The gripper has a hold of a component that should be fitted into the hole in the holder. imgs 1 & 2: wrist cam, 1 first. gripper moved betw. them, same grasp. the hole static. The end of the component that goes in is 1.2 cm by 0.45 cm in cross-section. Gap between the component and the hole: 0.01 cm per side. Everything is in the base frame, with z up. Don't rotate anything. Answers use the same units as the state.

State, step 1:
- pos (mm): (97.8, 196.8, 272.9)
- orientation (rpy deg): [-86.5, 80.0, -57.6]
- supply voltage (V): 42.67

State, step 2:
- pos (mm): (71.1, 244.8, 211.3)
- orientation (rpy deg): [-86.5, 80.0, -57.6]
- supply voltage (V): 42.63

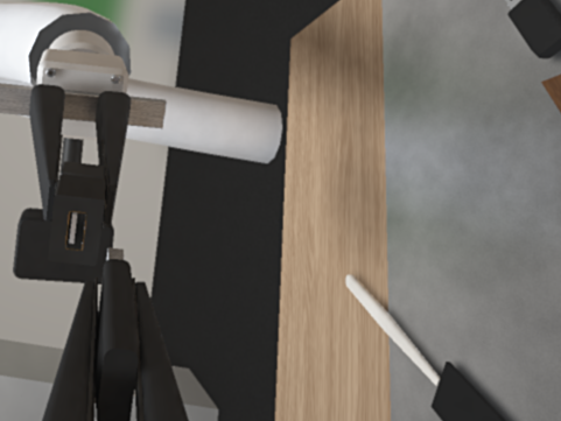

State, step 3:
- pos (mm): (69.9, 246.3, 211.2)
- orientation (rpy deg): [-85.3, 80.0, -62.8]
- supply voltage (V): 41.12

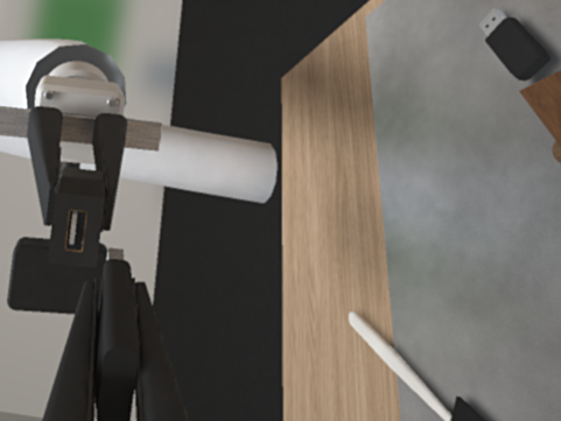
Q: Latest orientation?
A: [-85.3, 80.0, -62.8]

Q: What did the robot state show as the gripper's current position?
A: (69.9, 246.3, 211.2)
